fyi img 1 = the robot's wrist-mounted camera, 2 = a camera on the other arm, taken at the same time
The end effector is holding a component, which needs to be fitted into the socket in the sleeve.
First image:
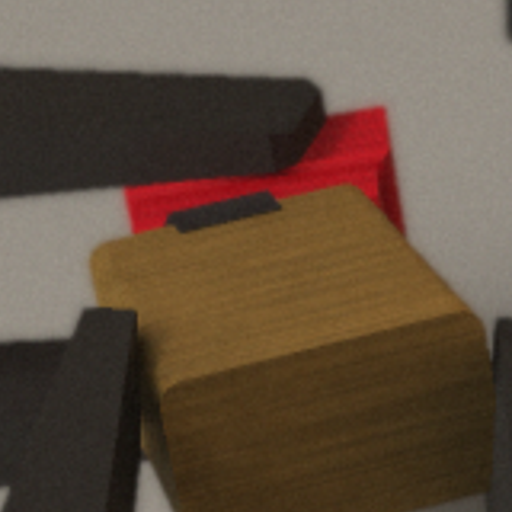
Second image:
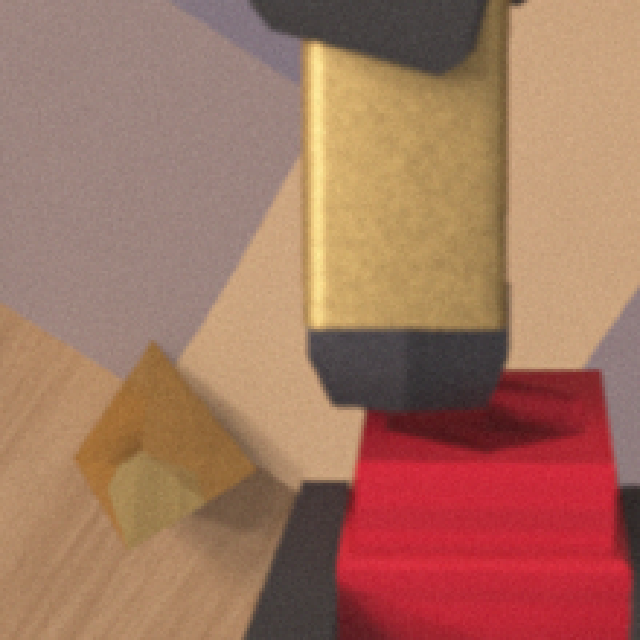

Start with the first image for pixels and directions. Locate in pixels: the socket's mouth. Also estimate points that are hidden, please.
(274, 315)
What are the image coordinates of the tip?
(224, 269)
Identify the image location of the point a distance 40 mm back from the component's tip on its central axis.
(328, 425)
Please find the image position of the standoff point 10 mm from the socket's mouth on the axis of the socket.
(272, 357)
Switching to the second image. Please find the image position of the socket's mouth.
(486, 412)
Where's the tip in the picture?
(410, 404)
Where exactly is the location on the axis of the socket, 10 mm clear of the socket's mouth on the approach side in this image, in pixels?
(487, 300)
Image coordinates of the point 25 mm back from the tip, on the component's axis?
(411, 99)
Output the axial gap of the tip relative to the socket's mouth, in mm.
2.0 mm
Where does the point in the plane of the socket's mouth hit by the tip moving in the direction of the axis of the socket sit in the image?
(411, 426)
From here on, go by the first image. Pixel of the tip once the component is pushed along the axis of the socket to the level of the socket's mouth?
(225, 261)
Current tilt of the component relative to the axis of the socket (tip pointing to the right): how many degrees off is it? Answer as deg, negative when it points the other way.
-14
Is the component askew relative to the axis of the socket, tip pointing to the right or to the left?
left
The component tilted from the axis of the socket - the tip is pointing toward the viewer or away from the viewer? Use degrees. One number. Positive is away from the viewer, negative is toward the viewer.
4
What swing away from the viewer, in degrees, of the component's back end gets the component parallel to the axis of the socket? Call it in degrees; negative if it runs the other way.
4
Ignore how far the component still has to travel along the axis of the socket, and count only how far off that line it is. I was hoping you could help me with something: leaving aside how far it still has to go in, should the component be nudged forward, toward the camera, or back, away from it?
back
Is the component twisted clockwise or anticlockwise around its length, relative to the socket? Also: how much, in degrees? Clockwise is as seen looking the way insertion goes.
0 degrees
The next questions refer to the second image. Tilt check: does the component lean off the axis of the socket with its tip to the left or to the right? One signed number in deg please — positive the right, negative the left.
0
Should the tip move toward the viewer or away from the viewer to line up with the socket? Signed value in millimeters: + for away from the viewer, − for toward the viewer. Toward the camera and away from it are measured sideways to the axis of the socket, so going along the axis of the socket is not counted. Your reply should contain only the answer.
3.5
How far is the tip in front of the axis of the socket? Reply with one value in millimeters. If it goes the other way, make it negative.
3.5
